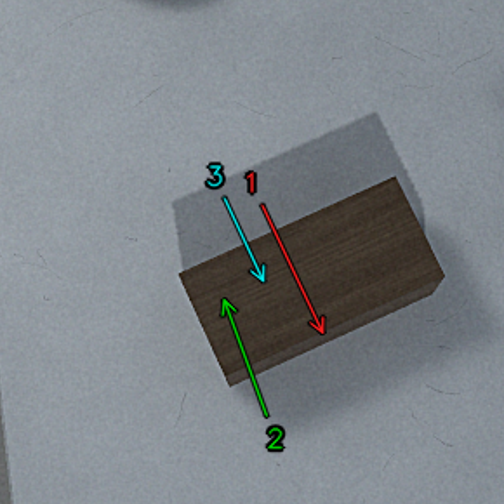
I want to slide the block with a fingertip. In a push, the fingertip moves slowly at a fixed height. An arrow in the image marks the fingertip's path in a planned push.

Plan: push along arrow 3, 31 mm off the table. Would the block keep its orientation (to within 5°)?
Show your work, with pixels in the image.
The push goes from (224, 198) to (263, 280).
In the image, it goes mostly down.
The center of mass is at (310, 284).
The push's line passes left of the center of mass.
Pushing down, left of the center of mass, turns it counterclockwise.
Answer: No.
